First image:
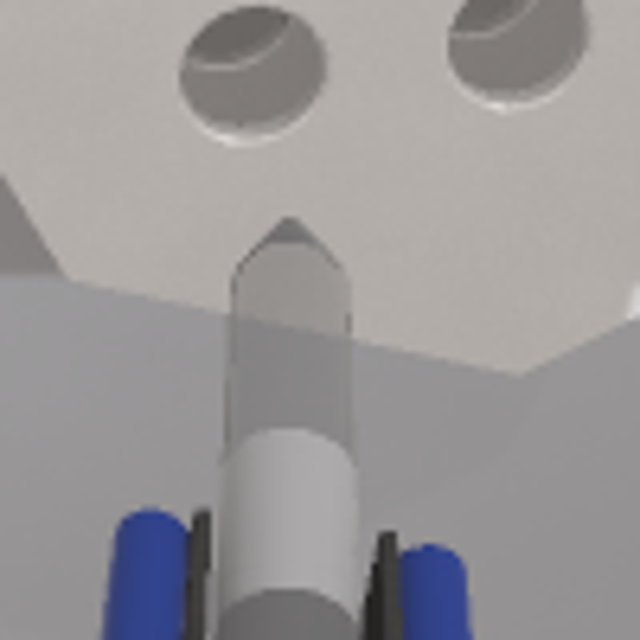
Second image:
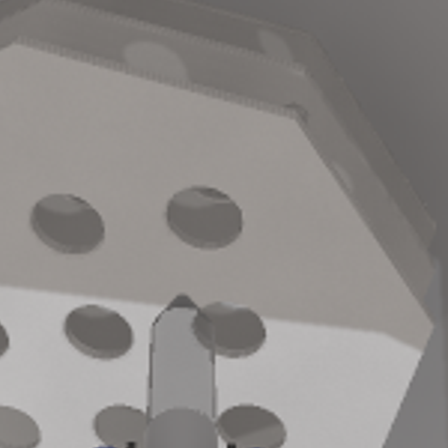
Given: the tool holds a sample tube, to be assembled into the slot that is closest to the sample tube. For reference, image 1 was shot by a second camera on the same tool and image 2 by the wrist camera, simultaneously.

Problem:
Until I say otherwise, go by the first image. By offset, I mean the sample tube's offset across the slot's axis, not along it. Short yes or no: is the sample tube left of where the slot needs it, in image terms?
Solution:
Yes

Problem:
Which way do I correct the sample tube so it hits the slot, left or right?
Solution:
right

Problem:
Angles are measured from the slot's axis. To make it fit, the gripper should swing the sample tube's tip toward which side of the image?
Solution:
Left

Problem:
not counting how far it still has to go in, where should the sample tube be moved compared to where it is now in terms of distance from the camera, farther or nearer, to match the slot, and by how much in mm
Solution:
nearer, 1.6 mm

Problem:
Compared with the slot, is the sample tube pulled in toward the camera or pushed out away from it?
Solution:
Pushed out
